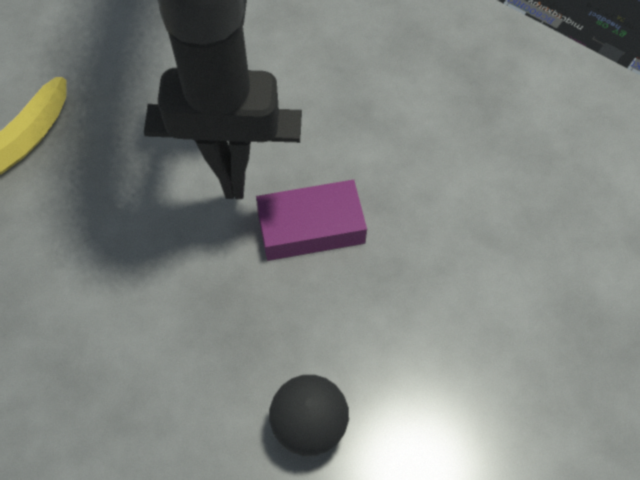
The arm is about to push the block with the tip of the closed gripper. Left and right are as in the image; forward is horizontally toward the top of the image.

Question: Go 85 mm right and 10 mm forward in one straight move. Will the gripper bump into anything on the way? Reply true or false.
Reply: false
